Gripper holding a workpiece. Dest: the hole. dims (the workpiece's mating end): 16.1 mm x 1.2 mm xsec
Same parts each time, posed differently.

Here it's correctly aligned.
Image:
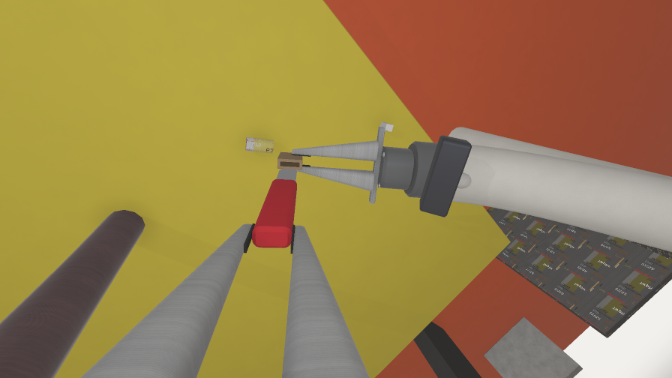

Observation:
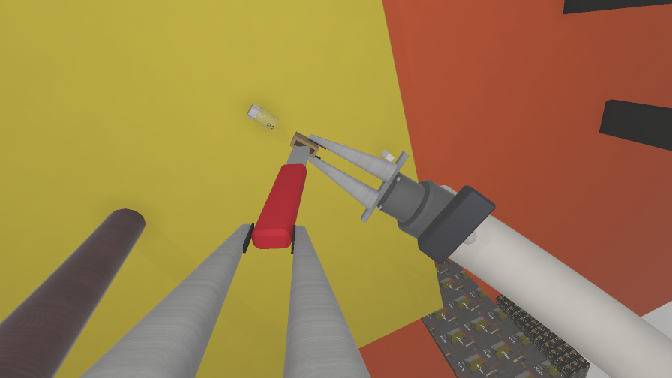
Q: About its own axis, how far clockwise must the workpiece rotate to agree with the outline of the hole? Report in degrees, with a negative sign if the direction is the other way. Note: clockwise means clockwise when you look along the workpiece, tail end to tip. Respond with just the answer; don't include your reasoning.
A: 33
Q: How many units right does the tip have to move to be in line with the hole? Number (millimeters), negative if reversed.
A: 2.2
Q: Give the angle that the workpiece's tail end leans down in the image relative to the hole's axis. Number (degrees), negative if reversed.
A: 10

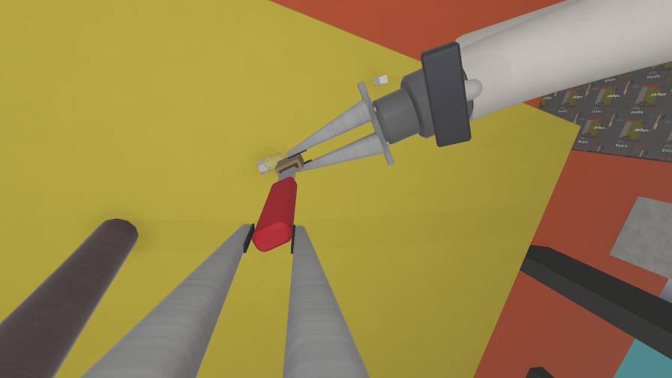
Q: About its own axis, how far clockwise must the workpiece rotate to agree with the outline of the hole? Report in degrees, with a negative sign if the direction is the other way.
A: 0
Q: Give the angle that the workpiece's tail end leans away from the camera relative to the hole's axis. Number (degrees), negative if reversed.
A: 0

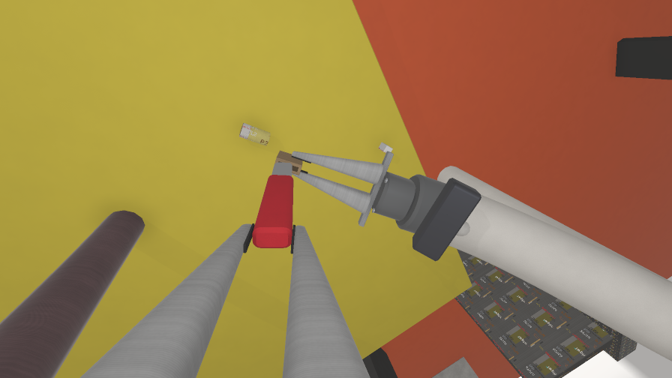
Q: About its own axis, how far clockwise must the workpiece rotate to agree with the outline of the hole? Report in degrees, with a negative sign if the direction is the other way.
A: 14
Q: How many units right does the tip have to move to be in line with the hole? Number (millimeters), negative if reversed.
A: 3.7
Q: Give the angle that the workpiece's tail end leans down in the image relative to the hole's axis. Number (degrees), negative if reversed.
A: 3

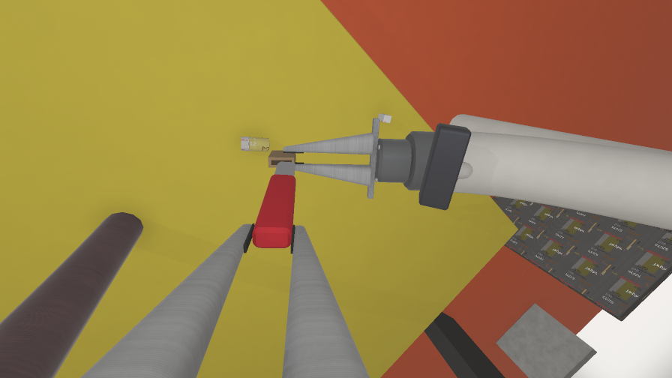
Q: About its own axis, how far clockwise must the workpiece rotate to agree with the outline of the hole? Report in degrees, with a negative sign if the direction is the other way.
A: -3
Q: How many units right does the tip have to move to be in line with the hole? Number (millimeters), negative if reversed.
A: -6.1
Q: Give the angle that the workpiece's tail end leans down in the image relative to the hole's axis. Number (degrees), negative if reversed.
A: 2

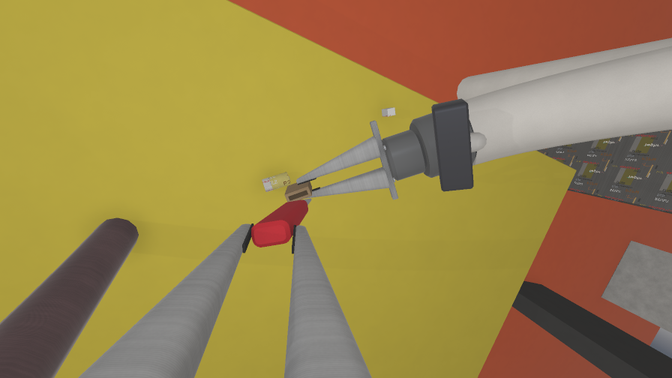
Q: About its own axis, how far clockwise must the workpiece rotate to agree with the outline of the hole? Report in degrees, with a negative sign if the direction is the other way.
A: -10
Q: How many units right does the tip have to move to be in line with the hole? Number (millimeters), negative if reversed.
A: -6.5
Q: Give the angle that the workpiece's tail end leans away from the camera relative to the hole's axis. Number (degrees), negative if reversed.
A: -10

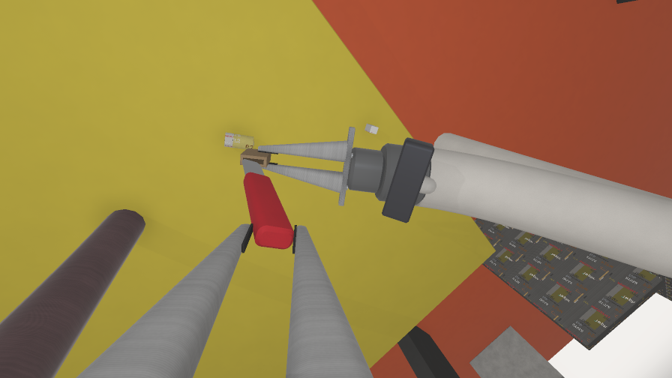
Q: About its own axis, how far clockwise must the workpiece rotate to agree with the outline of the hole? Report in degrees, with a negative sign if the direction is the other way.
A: -15
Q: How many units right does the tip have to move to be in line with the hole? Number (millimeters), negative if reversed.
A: -1.0
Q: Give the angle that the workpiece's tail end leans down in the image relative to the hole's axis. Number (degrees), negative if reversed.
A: 5

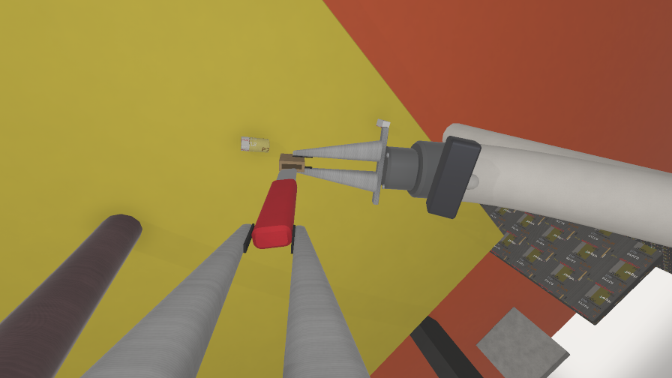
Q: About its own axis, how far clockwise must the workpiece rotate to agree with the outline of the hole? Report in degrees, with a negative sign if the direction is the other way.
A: 9
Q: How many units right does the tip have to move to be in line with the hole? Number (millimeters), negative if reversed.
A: 2.9
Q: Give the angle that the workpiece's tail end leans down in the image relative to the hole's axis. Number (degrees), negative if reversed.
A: -1
